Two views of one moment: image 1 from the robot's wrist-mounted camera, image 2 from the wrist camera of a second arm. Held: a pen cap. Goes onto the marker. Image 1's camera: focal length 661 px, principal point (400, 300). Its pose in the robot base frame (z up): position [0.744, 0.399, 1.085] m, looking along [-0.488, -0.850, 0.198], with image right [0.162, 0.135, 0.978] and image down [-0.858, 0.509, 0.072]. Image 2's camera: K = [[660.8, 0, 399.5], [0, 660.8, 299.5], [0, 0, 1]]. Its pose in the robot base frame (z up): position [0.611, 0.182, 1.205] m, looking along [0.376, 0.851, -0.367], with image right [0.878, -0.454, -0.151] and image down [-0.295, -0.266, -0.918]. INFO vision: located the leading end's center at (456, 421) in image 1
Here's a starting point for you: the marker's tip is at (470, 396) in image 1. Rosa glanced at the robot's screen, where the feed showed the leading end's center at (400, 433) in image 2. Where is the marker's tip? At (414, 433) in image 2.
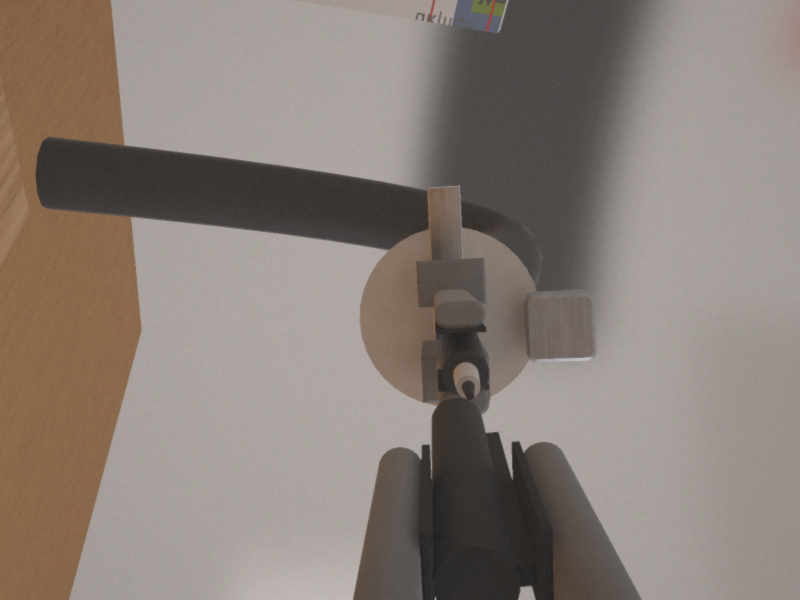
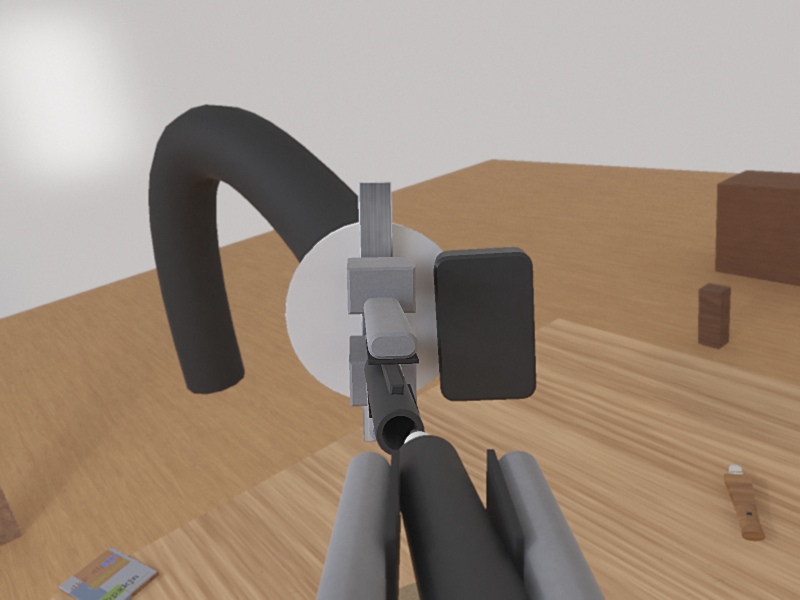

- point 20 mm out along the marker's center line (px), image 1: (476, 428)
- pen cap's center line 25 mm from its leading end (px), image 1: (463, 472)
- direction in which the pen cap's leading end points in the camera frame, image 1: [0.04, -0.17, 0.98]
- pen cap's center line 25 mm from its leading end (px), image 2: (390, 400)
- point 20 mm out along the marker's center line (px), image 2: (404, 404)
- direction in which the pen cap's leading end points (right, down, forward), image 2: [0.10, 0.14, -0.99]
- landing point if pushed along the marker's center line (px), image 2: (405, 451)
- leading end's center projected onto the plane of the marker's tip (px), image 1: (454, 404)
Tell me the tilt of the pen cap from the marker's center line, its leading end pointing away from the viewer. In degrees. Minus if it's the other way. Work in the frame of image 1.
0
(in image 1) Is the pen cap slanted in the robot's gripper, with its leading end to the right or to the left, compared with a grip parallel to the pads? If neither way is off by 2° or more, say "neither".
neither
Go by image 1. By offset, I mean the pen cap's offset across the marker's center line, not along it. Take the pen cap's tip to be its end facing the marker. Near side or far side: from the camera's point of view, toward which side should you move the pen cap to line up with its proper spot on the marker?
Near side
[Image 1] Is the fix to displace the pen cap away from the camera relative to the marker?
No
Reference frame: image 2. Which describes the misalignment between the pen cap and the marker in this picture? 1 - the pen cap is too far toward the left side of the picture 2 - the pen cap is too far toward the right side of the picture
1
